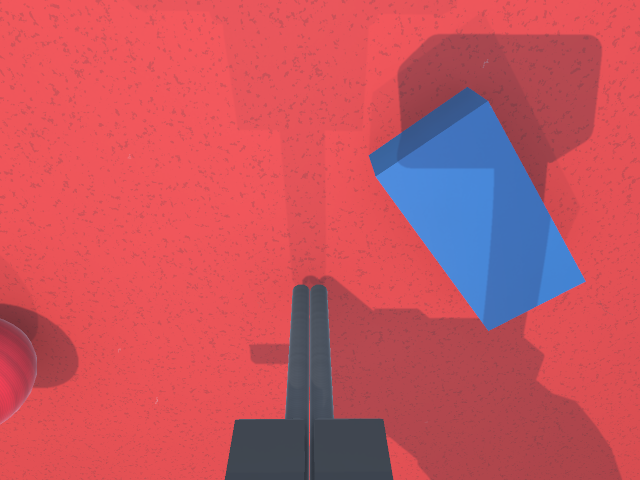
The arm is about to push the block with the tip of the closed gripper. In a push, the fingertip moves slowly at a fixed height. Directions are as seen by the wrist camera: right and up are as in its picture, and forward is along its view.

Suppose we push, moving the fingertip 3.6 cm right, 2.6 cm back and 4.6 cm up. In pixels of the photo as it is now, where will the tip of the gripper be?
[424, 164]

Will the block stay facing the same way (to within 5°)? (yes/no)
no
